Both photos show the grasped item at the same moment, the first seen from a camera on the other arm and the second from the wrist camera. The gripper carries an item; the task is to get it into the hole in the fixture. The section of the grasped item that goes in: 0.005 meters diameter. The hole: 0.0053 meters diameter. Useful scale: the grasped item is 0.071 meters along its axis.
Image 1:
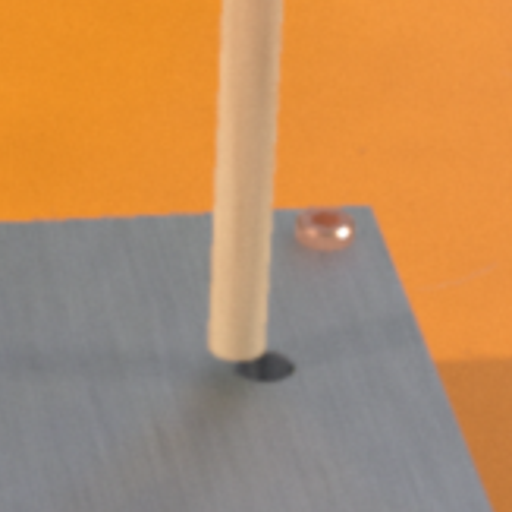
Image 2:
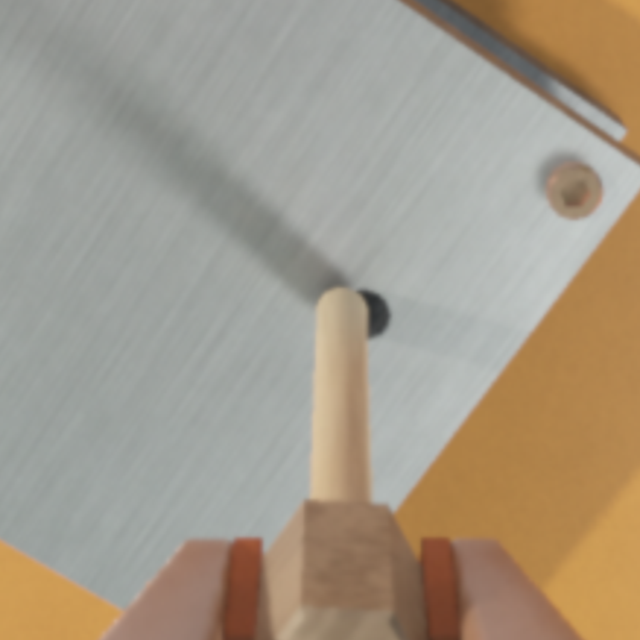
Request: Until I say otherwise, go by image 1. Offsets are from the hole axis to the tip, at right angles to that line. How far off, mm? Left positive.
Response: 3 mm

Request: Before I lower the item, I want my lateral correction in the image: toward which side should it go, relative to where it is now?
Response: The right.

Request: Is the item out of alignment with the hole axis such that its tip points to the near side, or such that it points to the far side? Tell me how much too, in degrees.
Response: 0 degrees

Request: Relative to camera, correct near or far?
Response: Far
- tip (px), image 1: (236, 346)
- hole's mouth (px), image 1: (263, 366)
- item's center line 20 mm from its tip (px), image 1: (246, 139)
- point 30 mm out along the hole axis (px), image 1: (280, 52)
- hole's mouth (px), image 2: (363, 315)
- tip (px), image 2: (341, 311)
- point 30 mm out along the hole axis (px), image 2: (367, 435)
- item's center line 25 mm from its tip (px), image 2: (341, 408)
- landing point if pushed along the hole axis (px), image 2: (341, 303)
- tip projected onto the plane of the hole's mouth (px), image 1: (235, 368)
